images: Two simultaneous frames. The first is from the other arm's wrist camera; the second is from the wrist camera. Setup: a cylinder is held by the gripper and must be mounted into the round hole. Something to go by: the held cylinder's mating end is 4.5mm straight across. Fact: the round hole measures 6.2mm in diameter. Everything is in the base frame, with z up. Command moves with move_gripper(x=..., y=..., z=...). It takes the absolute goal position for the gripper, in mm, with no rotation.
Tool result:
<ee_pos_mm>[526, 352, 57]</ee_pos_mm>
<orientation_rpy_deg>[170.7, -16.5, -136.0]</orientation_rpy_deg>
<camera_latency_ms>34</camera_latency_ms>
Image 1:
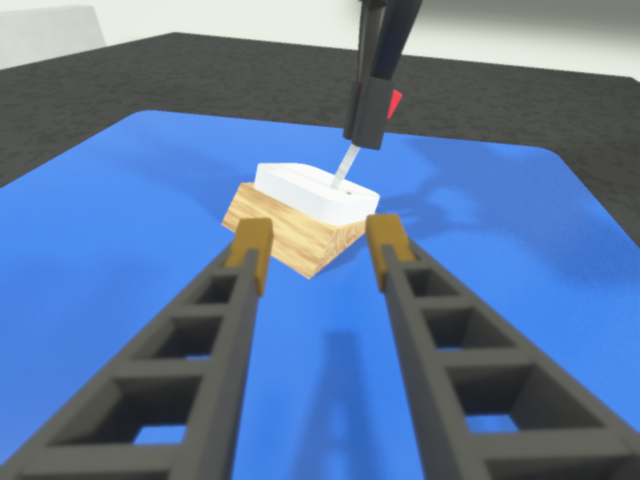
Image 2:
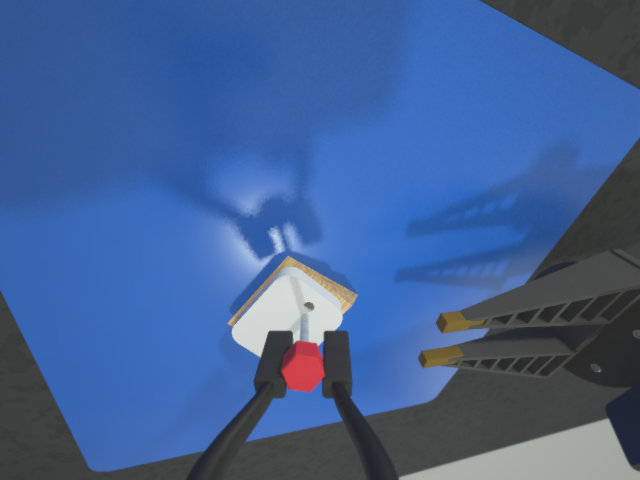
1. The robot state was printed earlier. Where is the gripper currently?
[526, 352, 57]
